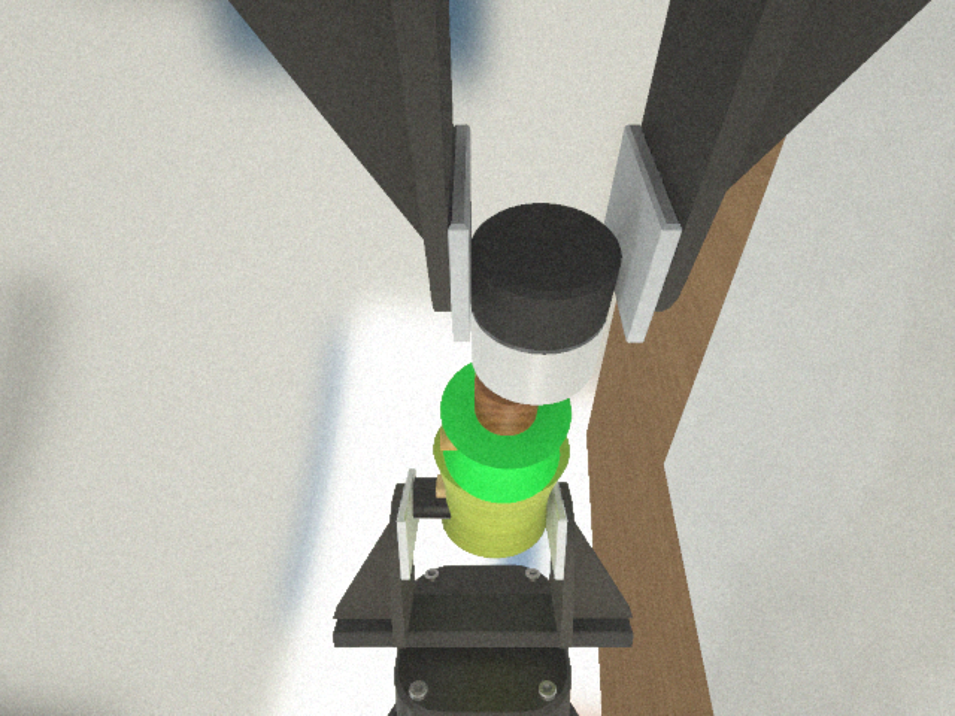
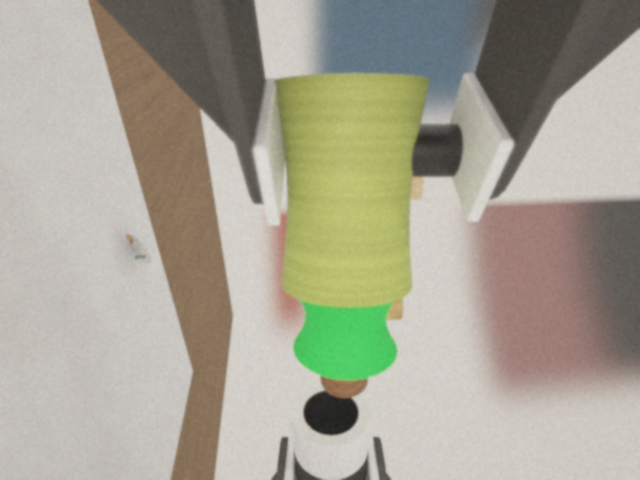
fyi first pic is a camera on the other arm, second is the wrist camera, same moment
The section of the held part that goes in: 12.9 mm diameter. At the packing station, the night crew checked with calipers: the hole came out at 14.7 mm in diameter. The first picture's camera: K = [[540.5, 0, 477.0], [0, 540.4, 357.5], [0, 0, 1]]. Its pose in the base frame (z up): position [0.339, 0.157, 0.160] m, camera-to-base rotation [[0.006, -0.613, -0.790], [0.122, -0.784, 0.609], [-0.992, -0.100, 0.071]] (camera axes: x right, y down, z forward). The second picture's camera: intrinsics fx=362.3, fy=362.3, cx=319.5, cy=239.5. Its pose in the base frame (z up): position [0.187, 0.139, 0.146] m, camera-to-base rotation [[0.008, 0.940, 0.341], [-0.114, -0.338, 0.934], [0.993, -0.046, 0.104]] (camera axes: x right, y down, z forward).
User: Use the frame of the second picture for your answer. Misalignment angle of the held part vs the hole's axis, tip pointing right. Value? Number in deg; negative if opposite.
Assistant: -1
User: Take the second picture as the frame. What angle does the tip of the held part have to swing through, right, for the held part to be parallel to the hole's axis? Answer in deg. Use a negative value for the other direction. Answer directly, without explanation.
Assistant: +1
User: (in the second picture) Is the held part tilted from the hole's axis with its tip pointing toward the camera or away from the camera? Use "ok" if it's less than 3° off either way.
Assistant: Toward
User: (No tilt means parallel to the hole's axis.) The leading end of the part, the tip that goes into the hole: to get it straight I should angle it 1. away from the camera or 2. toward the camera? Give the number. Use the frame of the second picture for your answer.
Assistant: 1
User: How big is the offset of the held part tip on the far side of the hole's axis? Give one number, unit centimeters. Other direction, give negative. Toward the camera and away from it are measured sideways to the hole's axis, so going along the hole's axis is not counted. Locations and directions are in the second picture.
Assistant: +0.2
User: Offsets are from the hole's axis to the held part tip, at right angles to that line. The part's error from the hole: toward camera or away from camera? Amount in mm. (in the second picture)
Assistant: Away from camera, 2 mm.
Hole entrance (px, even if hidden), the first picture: (532, 354)
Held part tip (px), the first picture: (509, 376)
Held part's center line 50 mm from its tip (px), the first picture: (497, 482)
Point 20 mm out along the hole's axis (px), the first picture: (524, 419)
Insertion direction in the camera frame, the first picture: [0.00, -0.65, -0.76]
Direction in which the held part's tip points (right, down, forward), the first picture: [0.01, -0.58, -0.81]
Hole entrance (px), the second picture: (330, 411)
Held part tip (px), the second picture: (344, 381)
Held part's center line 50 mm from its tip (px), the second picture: (348, 199)
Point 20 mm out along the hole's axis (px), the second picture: (330, 352)
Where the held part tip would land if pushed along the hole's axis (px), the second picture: (343, 405)
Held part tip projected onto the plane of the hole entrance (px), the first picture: (511, 346)
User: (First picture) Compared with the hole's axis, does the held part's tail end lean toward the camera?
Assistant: No
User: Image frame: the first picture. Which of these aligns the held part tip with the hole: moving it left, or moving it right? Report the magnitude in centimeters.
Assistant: Right, 0.4 cm
